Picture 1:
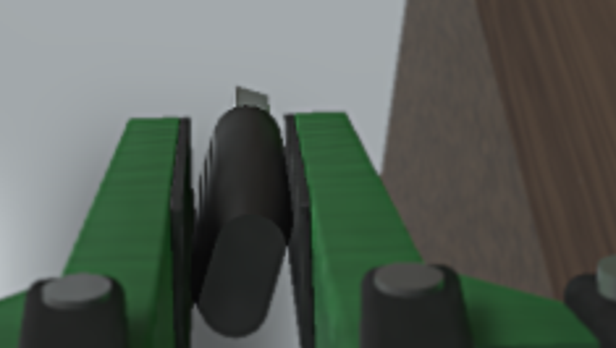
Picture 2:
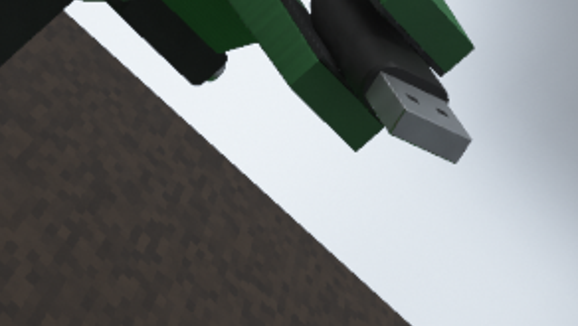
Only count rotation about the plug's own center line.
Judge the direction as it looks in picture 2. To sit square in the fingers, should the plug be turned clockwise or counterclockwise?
clockwise
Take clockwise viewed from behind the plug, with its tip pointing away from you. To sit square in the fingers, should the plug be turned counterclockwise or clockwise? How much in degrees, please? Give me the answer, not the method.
18° counterclockwise
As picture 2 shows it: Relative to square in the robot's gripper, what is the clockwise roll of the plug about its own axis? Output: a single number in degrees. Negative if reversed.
-18
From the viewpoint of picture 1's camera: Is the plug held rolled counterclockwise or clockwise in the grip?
clockwise
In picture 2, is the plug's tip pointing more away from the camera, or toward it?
toward
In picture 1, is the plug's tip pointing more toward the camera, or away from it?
away
